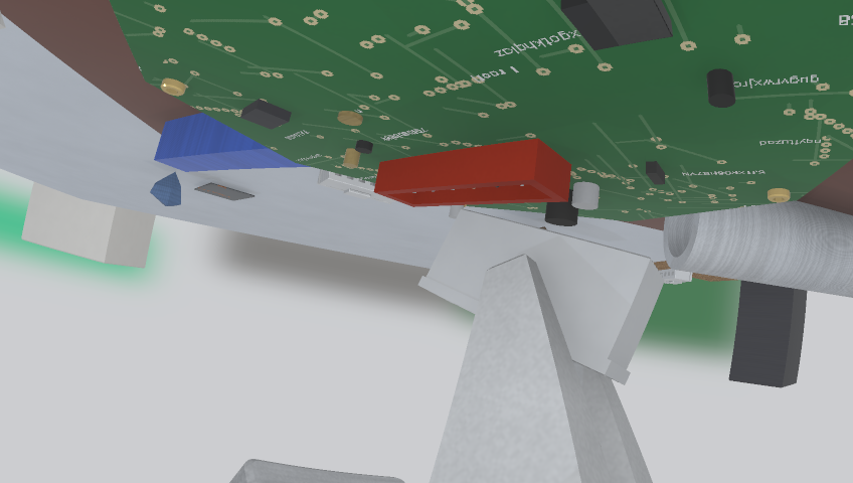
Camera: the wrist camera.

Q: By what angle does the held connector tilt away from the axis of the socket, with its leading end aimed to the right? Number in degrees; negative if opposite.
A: 17
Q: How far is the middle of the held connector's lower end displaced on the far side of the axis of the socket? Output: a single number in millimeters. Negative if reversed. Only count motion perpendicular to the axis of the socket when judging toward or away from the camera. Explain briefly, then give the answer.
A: Leading end at (553, 239), socket at (461, 195)
Gap along the axis ≈ 9.7 mm
Pushed straight in, it lands at (559, 183)
Its miss has a component of 26.0 px nearer to the camera
Scale that way ≈ 1.42 px/mm
Offset = 26.0 / 1.42 = 18.3 mm
So: -18.3
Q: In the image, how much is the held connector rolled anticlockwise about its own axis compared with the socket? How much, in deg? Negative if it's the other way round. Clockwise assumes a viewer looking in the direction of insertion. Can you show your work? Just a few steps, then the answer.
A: Across its leading end, its midline runs from (474, 217) to (658, 268)
Matched to the socket, that would run from (471, 215) to (660, 271)
So it's rolled about 3° anticlockwise
So: 3
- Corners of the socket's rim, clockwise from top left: (386, 194), (529, 184), (552, 198), (413, 204)
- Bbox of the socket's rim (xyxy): [386, 184, 552, 204]
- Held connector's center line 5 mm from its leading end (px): (541, 265)
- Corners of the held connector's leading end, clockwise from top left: (461, 207), (651, 256), (665, 279), (486, 227)
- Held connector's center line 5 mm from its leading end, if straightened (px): (549, 268)
